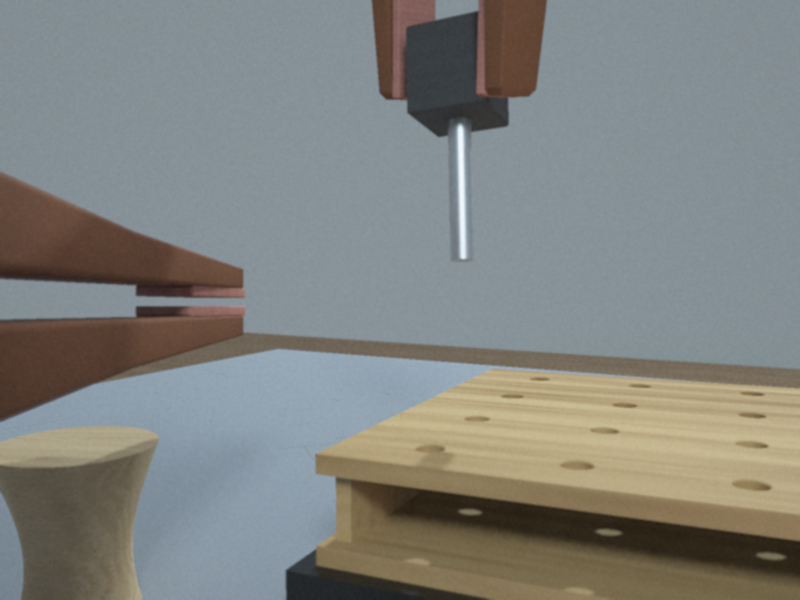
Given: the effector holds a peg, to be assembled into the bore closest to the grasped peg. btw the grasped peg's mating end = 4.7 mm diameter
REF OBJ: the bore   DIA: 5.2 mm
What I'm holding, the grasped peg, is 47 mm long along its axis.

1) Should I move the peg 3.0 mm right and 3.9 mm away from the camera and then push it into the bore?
Not yet. Swing the peg's tail end 10 degrees towards the camera, pivoting on its lower end. Then make that move, and slide it straight in.
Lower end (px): (462, 260)
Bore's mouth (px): (476, 418)
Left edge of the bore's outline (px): (464, 418)
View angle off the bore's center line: 77 degrees
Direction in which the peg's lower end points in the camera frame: [0.01, 0.99, -0.10]
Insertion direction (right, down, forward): [0.00, 1.00, 0.08]
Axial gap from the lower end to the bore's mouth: 32.6 mm
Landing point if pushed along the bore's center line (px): (461, 422)
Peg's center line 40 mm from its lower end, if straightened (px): (462, 53)
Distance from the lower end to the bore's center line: 4.9 mm
